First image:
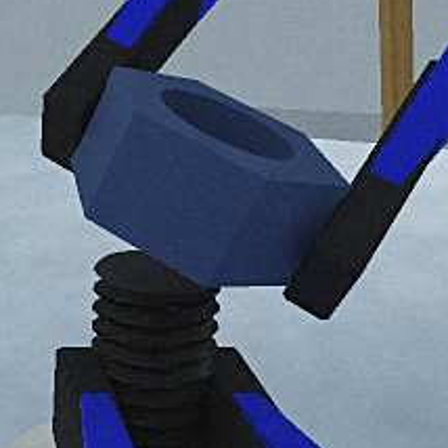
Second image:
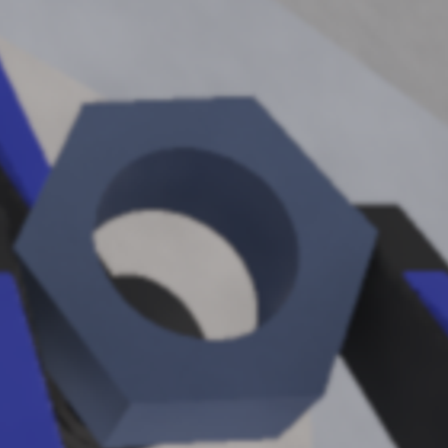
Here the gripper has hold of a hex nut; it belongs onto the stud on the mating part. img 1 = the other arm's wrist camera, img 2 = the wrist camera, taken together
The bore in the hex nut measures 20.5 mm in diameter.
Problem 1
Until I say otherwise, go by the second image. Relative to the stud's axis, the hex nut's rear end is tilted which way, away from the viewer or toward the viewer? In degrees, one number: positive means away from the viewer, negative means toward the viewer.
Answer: -21
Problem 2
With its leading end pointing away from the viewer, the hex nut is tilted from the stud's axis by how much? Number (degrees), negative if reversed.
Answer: 21
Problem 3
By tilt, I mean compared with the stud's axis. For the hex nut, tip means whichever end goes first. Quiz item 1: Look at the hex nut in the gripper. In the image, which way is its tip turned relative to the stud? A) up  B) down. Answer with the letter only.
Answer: B
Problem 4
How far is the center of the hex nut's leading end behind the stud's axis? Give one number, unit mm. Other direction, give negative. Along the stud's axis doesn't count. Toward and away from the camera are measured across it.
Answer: -1.5
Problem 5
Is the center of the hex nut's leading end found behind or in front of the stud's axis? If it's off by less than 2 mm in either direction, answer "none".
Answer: none
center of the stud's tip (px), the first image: (157, 265)
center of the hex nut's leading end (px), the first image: (174, 221)
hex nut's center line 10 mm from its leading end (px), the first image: (204, 165)
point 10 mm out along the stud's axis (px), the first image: (160, 204)
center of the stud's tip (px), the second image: (148, 352)
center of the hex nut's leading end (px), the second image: (163, 297)
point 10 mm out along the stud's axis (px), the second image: (201, 330)
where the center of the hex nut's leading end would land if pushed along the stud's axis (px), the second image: (120, 317)
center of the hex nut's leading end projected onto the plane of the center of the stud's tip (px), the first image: (171, 275)
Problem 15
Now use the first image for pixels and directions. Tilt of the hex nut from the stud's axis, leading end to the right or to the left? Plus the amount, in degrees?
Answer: left, 23°
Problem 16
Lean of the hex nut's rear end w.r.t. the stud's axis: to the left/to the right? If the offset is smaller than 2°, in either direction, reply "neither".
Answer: right
